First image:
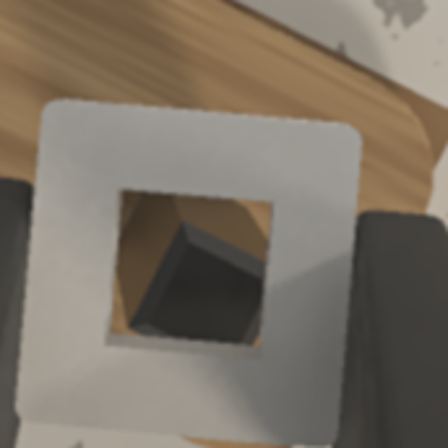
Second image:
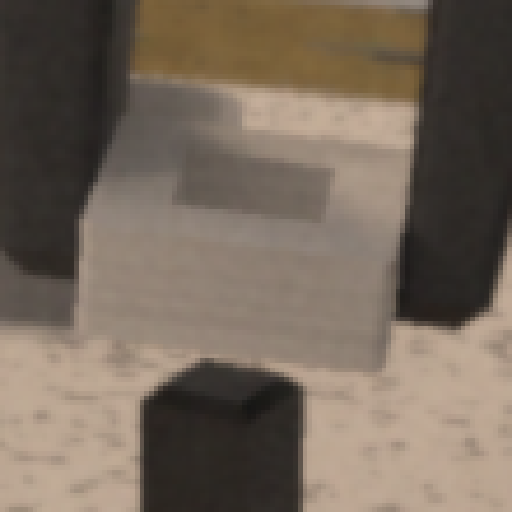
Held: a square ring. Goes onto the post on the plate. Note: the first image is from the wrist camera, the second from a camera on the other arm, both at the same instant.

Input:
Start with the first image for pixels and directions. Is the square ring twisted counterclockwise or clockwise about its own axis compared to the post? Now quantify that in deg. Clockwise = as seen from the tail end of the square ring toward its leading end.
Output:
22° counterclockwise
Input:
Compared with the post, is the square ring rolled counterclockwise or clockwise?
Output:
Counterclockwise
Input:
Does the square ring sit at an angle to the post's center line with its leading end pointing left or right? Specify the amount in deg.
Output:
4° right
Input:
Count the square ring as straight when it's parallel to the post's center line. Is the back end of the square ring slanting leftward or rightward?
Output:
It slants leftward.
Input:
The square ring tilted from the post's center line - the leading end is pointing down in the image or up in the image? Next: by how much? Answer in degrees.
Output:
4° down
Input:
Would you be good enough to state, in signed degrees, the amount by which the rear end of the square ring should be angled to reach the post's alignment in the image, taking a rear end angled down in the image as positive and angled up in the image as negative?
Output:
+4°
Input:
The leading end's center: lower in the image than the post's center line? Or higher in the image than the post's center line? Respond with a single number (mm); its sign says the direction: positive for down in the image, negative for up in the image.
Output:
-3.8
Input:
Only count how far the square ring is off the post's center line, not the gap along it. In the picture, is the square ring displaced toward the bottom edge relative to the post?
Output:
No
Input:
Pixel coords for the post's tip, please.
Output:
(209, 303)
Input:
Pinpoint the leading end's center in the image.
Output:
(190, 264)
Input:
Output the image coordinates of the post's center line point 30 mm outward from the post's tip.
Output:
(241, 384)
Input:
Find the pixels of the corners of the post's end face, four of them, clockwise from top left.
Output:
(189, 242), (271, 283), (229, 365), (147, 324)
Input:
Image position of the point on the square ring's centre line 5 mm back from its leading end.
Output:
(189, 270)
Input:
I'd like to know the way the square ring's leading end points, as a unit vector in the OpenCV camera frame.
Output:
[0.02, 0.06, 1.00]
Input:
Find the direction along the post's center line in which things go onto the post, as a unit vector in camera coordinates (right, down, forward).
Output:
[-0.05, -0.02, 1.00]
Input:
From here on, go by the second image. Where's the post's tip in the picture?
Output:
(222, 379)
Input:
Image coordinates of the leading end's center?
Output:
(246, 297)
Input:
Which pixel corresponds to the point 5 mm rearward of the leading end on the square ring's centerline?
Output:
(251, 229)
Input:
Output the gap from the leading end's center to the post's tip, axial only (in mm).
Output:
7.4
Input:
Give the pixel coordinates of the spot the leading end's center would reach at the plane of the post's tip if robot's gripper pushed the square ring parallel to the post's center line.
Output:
(246, 399)
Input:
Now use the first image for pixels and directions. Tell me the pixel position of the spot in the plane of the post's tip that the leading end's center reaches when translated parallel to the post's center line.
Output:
(184, 249)
